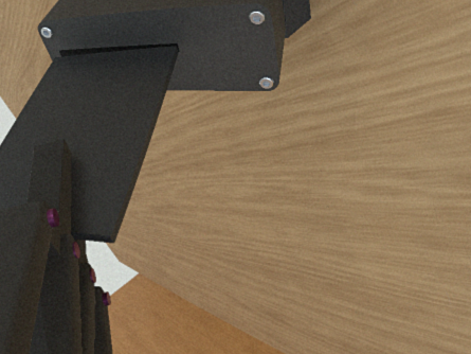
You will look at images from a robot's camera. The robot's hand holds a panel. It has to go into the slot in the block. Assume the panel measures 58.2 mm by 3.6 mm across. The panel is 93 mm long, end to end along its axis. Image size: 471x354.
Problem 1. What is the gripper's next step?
Swing the panel's rear end 2 degrees to the left and 3 degrees away from the viewer, pivoting on its tip. Then guide it straight in.
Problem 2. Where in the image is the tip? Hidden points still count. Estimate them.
[113, 54]
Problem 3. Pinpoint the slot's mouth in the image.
[115, 50]
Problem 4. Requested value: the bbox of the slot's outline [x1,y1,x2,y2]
[58, 43, 179, 57]
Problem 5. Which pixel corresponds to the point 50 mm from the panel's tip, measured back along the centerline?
[74, 134]
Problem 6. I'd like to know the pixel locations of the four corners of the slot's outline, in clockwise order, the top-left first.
[58, 50], [177, 43], [179, 51], [61, 57]
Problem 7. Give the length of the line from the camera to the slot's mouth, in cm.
20.7 cm
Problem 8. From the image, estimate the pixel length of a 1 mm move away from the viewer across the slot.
1.7
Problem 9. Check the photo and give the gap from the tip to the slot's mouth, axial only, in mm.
3.3 mm
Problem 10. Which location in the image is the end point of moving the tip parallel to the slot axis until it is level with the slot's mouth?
[116, 50]
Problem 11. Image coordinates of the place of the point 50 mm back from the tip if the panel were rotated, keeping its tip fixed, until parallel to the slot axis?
[66, 136]
